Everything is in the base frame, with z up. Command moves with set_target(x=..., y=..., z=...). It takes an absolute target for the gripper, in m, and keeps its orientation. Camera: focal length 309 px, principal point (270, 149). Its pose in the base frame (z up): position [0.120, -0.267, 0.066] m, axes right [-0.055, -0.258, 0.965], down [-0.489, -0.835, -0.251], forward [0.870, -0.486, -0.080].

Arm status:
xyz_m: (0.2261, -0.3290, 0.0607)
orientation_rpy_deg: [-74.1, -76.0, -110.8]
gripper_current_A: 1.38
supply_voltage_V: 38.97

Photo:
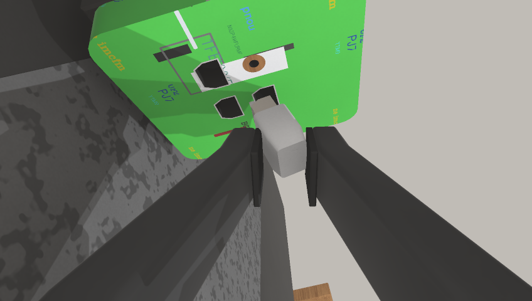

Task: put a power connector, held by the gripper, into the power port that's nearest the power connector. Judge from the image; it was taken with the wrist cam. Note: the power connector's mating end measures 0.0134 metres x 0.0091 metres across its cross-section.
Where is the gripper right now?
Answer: (0.2261, -0.3290, 0.0607)
